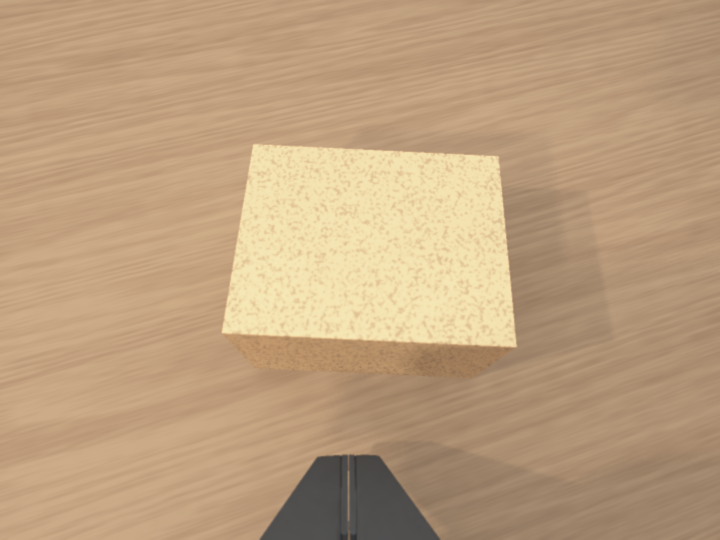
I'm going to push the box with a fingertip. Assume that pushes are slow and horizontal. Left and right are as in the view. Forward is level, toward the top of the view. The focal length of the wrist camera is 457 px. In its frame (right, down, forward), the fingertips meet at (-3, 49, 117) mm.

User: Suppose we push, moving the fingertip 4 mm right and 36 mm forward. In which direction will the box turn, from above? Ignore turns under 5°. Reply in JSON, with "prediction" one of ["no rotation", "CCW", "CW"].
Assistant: {"prediction": "no rotation"}

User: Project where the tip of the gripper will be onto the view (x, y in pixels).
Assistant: (365, 325)

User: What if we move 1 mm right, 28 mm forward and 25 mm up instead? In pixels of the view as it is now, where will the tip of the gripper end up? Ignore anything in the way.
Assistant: (355, 328)
